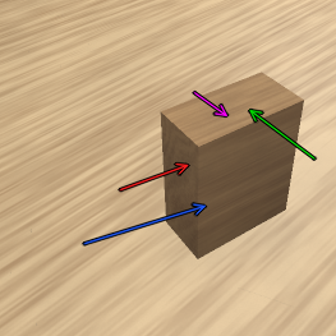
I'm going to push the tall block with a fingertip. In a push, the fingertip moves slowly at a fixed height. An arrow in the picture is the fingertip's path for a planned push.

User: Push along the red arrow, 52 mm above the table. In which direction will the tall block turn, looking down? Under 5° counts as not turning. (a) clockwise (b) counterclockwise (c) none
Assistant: c
